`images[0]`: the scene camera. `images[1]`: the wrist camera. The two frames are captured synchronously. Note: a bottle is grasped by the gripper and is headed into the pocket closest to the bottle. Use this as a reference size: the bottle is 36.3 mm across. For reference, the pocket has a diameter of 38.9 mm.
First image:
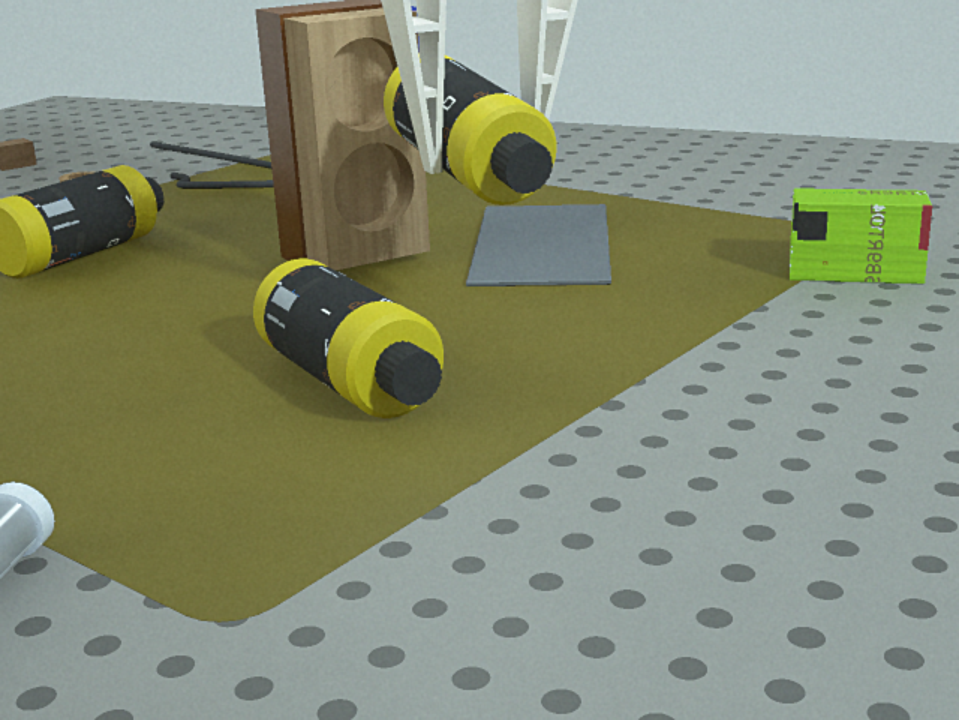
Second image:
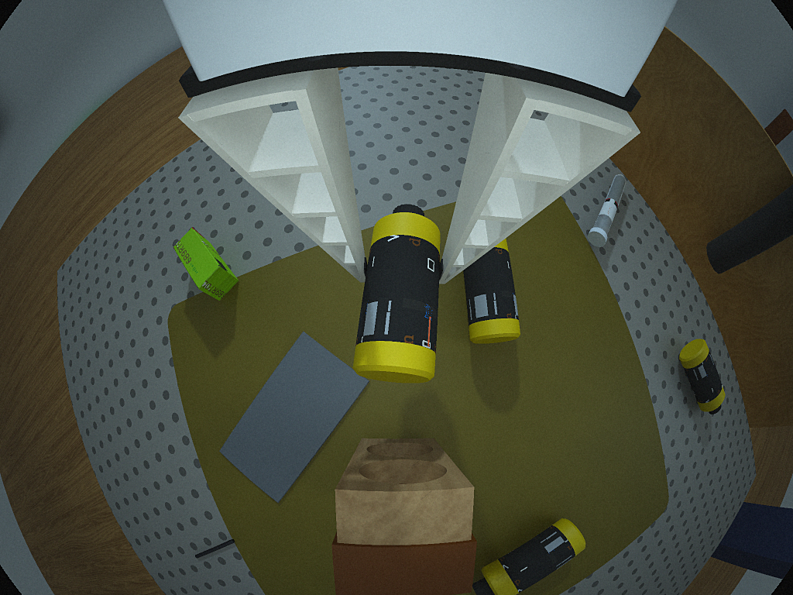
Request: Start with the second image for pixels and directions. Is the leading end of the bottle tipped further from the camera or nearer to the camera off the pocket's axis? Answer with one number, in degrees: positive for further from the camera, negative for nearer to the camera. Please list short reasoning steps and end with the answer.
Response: Leading end at [393, 377]
50 mm back along its center line: [402, 277]
If it were straight, that would be at [393, 271]
The difference has a component of 4.7 px further from the camera
At about 0.72 px/mm, that's 4.7 / 0.72 = 6.5 mm
Its tail end leans asin(6.5 / 50) = 7° that way, so its leading end points nearer to the camera
Answer: -7
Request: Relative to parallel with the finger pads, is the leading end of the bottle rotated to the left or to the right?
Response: Left
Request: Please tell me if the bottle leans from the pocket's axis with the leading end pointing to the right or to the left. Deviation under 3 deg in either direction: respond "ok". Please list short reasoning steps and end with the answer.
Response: Leading end at [393, 377]
50 mm back along its center line: [402, 277]
If it were straight, that would be at [393, 271]
The difference has a component of 9.2 px to the right
At about 2.05 px/mm, that's 9.2 / 2.05 = 4.5 mm
Its tail end leans asin(4.5 / 50) = 5° that way, so its leading end points to the left
Answer: Left
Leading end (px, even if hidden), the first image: [424, 96]
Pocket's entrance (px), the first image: [367, 84]
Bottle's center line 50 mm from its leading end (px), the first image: [478, 133]
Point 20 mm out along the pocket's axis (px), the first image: [388, 91]
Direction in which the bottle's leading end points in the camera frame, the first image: [-0.43, -0.44, 0.79]
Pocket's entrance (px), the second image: [402, 470]
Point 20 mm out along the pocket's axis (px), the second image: [403, 427]
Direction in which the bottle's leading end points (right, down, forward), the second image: [-0.09, 0.91, -0.40]
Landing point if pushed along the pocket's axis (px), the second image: [392, 470]
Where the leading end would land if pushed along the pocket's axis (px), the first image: [376, 83]
